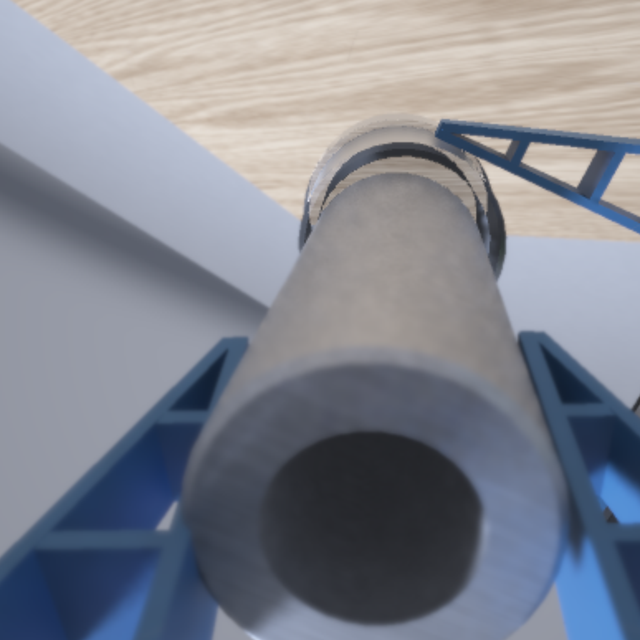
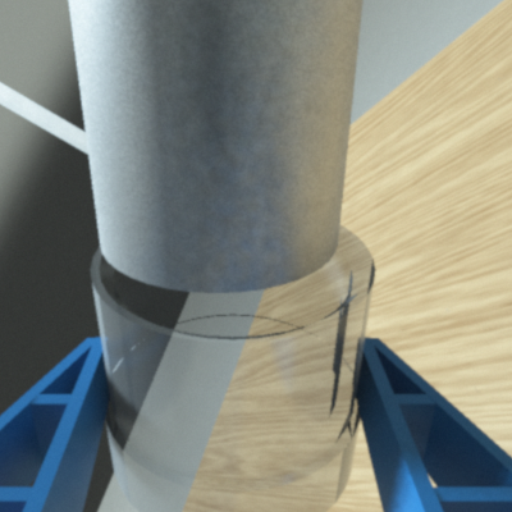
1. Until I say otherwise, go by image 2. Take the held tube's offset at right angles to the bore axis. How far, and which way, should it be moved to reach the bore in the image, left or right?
2.2 mm right
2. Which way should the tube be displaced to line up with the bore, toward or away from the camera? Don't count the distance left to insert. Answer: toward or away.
toward
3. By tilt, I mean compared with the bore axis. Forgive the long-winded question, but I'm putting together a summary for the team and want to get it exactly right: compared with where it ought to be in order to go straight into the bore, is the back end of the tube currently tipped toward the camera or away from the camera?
Away
